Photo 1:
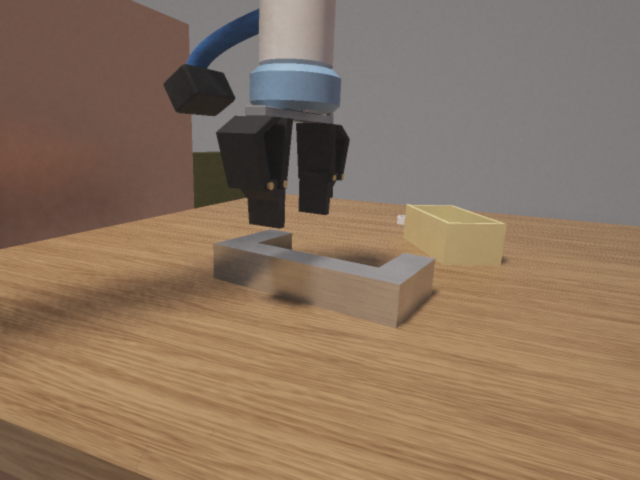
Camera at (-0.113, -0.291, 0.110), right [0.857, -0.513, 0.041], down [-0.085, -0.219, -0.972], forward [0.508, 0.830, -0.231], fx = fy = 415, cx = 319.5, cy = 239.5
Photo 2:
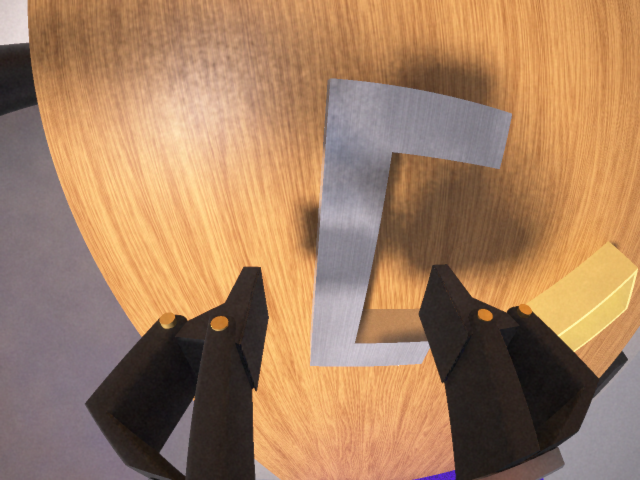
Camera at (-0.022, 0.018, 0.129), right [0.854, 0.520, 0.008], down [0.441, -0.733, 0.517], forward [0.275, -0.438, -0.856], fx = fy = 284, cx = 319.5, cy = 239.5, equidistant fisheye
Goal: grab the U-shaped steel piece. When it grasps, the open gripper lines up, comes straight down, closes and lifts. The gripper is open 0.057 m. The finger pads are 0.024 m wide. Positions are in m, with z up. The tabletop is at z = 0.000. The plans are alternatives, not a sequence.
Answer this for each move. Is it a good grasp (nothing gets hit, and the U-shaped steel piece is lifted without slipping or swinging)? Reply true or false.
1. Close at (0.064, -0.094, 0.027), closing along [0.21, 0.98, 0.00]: false
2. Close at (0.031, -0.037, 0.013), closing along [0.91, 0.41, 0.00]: true
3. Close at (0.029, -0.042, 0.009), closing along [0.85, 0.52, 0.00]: true
